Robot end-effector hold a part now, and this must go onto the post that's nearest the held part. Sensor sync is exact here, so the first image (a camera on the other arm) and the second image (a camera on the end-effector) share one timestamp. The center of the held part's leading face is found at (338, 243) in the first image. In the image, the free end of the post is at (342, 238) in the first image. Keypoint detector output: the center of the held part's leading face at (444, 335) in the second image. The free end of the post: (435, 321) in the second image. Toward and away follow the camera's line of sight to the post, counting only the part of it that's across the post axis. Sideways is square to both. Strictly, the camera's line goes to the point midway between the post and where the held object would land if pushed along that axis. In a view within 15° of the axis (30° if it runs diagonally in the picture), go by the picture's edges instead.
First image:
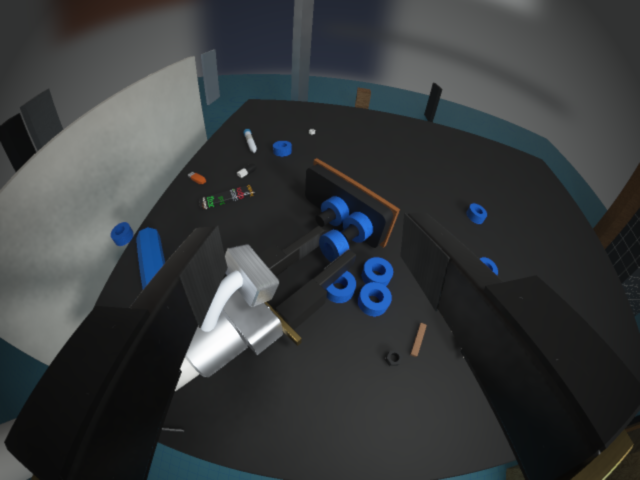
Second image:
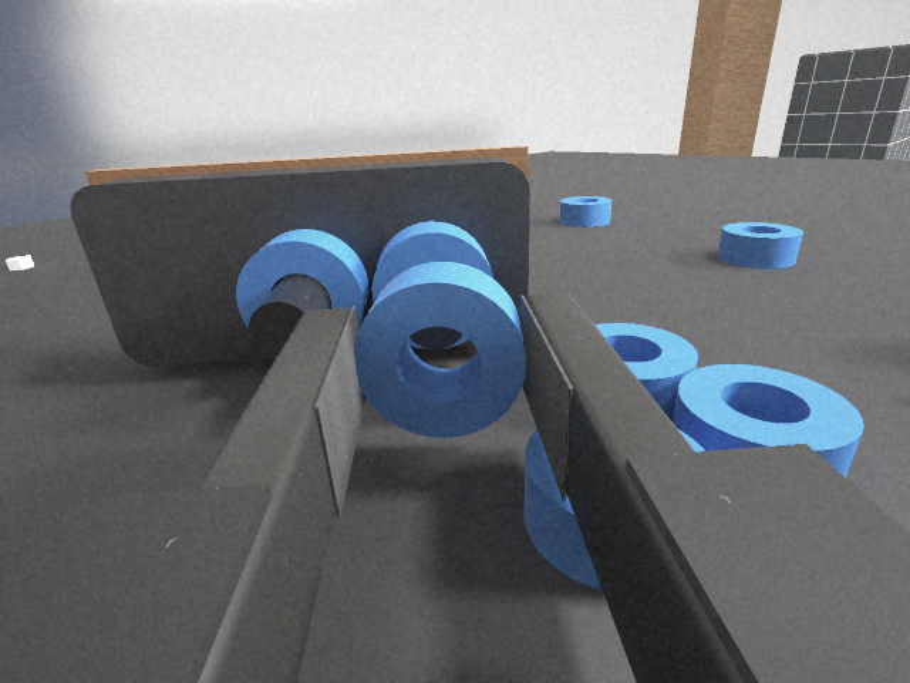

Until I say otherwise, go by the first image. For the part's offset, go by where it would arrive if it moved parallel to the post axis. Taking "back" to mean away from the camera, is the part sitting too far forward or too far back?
too far forward
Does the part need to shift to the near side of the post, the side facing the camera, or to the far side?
far
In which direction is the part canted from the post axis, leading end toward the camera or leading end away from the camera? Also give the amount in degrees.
1.7 deg toward
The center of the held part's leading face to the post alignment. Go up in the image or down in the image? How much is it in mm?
1.8 mm up
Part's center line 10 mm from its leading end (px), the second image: (441, 353)
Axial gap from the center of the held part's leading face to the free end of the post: 9.8 mm
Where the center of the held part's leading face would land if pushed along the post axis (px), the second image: (443, 320)
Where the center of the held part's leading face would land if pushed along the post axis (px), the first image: (344, 239)
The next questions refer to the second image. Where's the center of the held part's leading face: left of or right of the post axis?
Right
